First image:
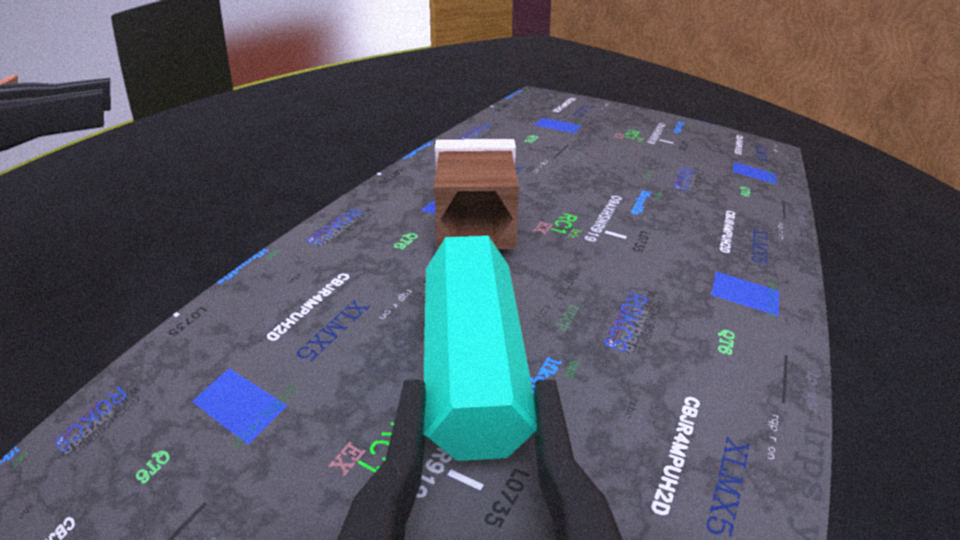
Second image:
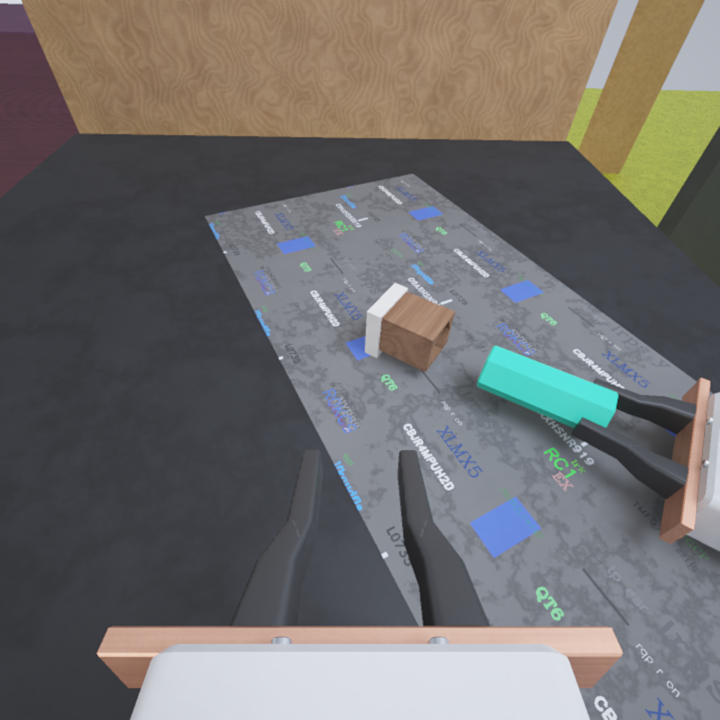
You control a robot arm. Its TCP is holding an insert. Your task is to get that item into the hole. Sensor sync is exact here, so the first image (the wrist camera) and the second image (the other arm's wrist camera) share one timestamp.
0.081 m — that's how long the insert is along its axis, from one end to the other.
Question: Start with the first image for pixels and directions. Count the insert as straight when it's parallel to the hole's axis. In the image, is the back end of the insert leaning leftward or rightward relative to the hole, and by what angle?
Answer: Rightward, 2.9°
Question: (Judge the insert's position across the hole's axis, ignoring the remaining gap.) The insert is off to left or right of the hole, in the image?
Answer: Left
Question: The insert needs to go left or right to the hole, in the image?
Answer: Right
